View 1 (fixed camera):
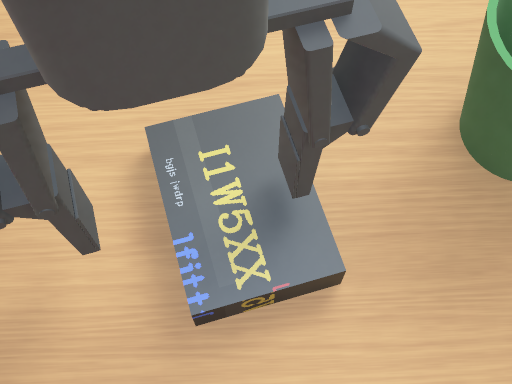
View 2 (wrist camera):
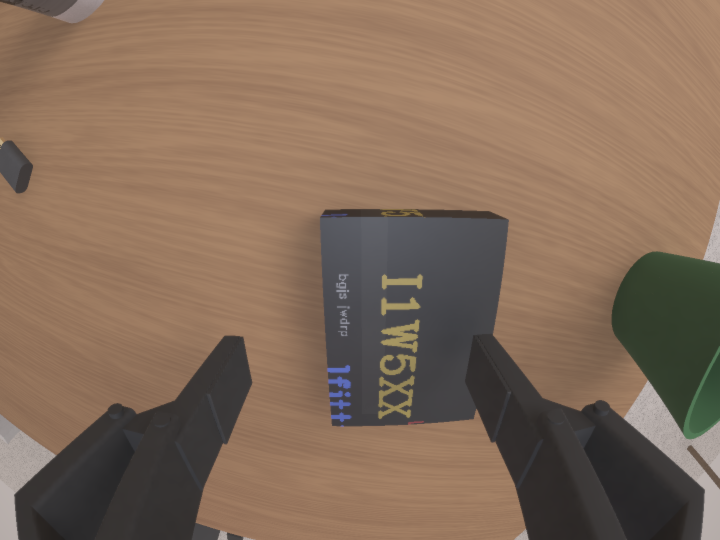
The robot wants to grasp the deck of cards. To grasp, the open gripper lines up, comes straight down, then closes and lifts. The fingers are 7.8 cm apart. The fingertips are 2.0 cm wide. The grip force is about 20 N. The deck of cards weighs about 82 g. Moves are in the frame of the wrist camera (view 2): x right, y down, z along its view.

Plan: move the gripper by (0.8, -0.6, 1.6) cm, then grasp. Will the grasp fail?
Yes.
